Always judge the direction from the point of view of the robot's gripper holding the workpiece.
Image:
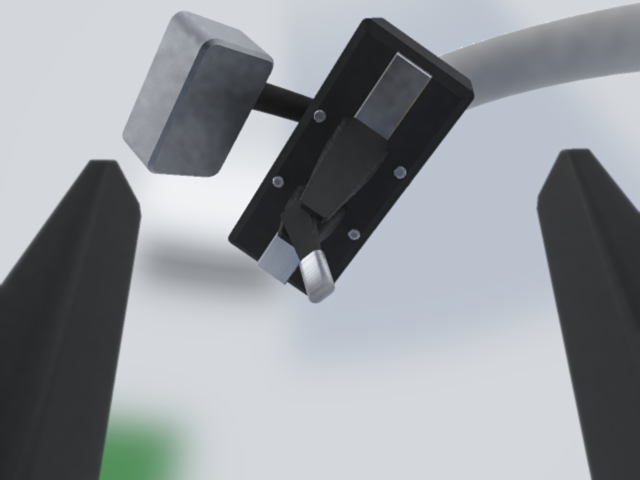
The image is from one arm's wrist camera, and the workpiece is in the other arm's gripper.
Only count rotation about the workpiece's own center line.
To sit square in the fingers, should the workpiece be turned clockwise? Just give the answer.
Yes
